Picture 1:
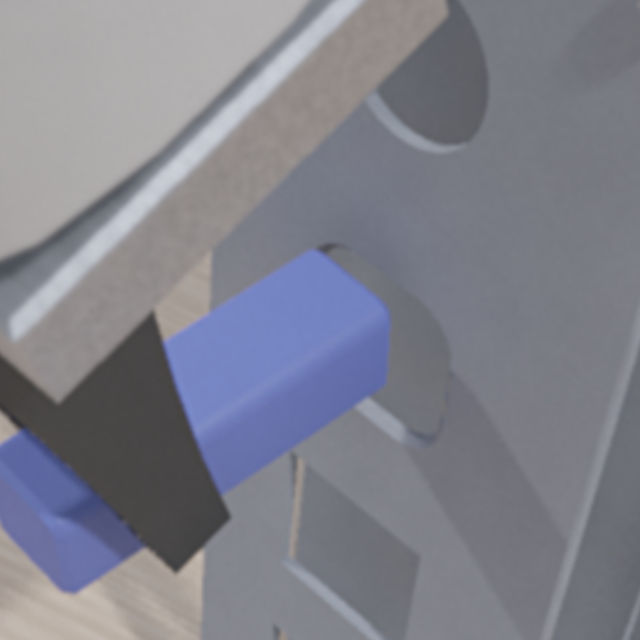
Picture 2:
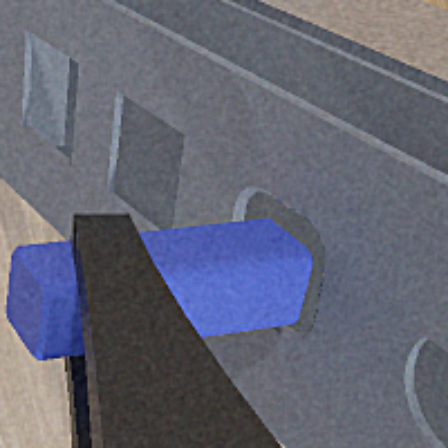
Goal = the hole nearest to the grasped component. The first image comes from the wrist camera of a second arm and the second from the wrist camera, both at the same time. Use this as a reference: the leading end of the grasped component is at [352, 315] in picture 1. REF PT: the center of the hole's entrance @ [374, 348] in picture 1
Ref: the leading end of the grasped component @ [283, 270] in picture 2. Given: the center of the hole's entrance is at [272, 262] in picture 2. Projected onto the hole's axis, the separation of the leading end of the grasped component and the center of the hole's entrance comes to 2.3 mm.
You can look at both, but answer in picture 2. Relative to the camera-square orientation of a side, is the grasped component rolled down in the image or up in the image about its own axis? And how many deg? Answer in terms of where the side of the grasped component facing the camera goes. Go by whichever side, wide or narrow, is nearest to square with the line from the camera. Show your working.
Across its leading end, its midline runs from [275, 301] to [291, 237]
Square to the camera, that would run from [289, 307] to [277, 232]
So it's rolled about 35° down in the image
=> 35° down
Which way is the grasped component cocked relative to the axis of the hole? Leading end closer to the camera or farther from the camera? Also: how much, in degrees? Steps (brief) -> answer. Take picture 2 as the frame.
If it were straight, the grasped component would be seen about 53° from end-on
It's seen about 55° from end-on
Its back end leans 55 - 53 = 2° farther from the camera, so its leading end points closer to the camera
=> 2° closer
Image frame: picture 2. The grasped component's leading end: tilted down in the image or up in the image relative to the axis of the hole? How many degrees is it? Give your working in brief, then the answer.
Leading end at [283, 270]
30 mm back along its center line: [121, 290]
If it were straight, that would be at [128, 308]
The difference has a component of 18.5 px up in the image
At about 6.4 px/mm, that's 18.5 / 6.4 = 2.9 mm
Its back end leans asin(2.9 / 30) = 6° that way, so its leading end points down in the image
=> 6° down
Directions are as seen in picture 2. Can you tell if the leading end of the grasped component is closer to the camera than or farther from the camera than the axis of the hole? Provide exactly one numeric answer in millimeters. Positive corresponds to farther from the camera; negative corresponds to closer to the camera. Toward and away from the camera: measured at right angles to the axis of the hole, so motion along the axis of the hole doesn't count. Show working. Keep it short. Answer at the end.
Picture 2: leading end at [283, 270], hole at [272, 262]
Picture 1: leading end at [352, 315], hole at [374, 348]
Let g be the gap along the axis, d the offset away from picture 2's camera, and s the offset downward in picture 2
s ≈ 1.6 mm
In picture 2 it looks -1.3 mm out along the axis: 0.8 g + 0.6 d = -1.3
In picture 1 it looks -4.5 mm across the axis (down is positive): 0.95 d + 0.32 s = -4.5
Solving: g = 2.3 mm, d = -5.3 mm
=> -5.3
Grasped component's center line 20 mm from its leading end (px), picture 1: [219, 402]
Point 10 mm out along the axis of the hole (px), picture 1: [314, 387]
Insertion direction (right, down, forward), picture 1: [0.73, -0.52, 0.45]
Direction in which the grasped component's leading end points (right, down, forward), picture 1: [0.76, -0.54, 0.36]
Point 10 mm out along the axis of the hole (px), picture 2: [224, 274]
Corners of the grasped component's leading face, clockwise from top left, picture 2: [269, 219], [314, 255], [297, 321], [254, 282]
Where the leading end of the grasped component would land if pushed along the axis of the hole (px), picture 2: [294, 267]
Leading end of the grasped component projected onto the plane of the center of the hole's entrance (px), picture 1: [366, 306]
